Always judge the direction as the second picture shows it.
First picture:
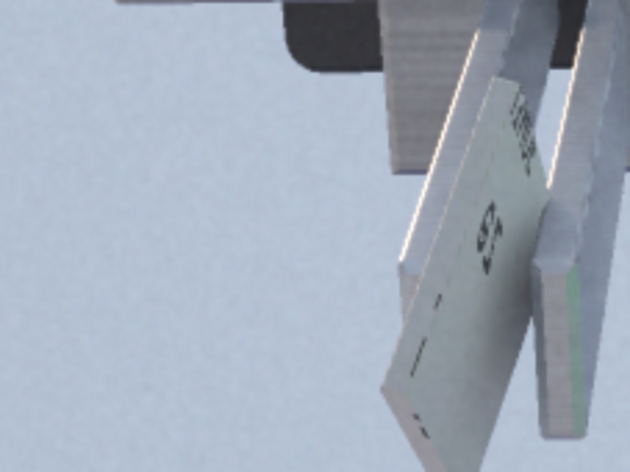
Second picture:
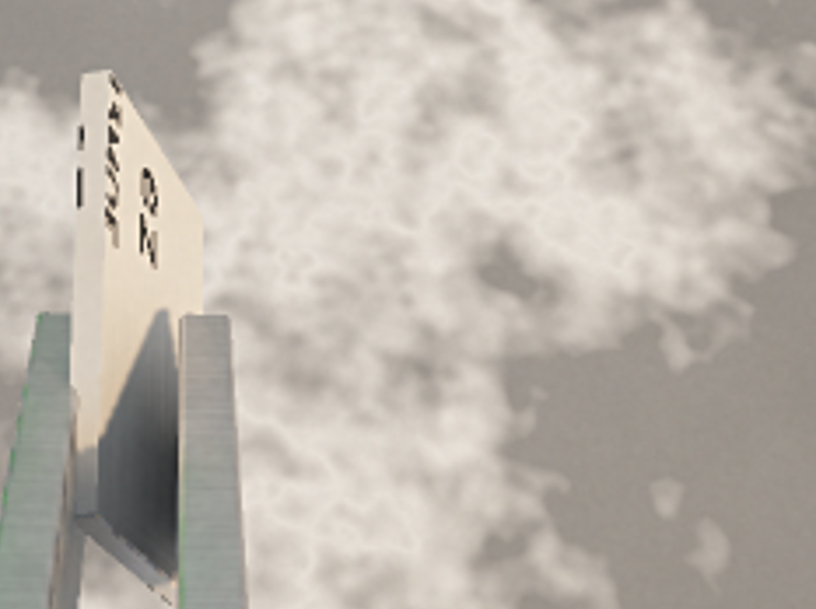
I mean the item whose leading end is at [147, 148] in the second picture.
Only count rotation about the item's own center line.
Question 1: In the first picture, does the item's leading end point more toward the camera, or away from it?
Toward
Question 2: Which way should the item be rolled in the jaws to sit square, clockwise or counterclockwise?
Clockwise
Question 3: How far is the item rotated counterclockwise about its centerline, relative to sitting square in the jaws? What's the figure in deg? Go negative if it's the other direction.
17
